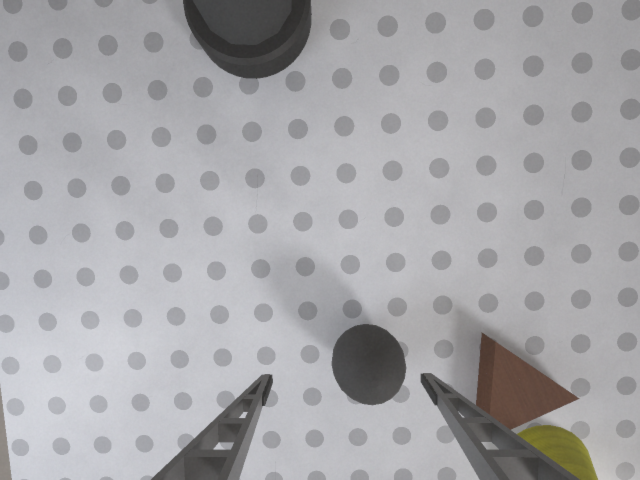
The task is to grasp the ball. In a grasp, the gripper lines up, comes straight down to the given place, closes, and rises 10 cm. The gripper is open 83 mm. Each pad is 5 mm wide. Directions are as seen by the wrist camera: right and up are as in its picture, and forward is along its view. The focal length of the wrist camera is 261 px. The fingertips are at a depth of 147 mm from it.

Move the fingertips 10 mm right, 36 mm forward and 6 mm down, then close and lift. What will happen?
It's held firmly, and lifts cleanly.

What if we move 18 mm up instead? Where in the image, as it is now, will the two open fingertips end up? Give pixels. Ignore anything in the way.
[272, 346] and [420, 345]

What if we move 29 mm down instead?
[272, 429] and [420, 429]

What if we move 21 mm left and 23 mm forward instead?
[247, 360] and [374, 359]
